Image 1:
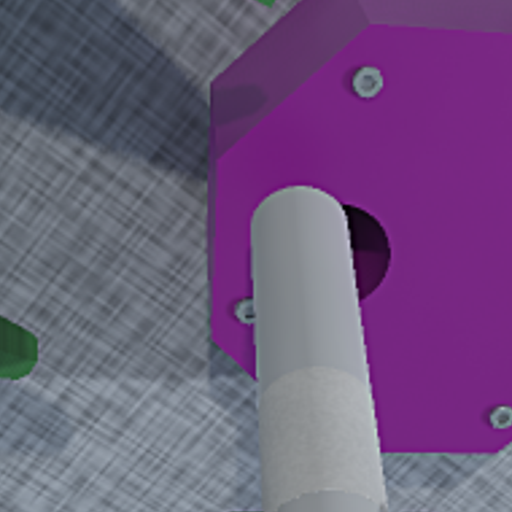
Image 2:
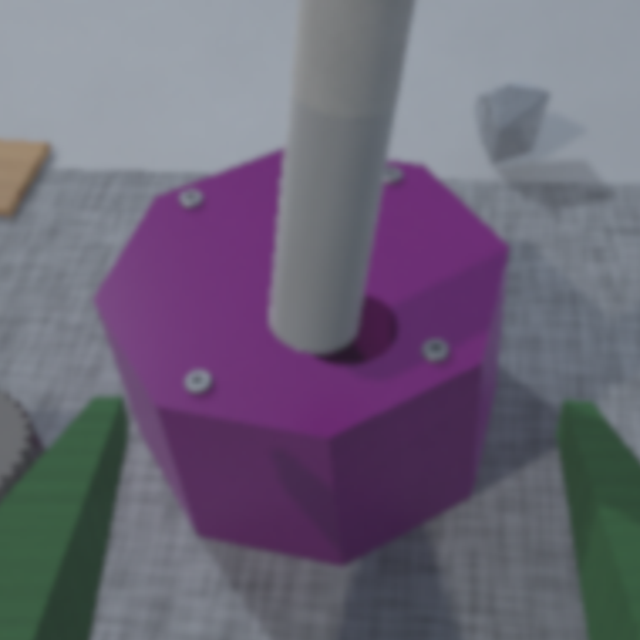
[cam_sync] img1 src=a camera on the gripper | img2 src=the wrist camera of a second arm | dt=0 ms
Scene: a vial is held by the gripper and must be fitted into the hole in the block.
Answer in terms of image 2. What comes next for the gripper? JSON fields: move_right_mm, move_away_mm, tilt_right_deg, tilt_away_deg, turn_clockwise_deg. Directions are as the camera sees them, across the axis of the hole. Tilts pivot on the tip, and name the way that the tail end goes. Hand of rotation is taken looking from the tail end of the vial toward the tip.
{"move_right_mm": 6.1, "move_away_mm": 11.8, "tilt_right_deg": -10, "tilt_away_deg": -4, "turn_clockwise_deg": 0}
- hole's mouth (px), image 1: (335, 256)
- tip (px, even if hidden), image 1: (298, 225)
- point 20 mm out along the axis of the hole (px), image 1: (349, 308)
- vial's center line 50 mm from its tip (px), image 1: (319, 449)
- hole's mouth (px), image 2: (348, 328)
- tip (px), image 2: (313, 325)
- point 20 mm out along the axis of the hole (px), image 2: (342, 246)
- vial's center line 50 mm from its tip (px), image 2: (351, 40)
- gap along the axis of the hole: 13.8 mm
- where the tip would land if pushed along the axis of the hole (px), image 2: (319, 379)
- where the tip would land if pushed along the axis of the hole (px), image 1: (291, 193)
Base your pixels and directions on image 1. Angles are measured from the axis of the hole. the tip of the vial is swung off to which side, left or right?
right
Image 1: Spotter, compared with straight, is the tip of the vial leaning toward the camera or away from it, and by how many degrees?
Toward the camera, 10.3°
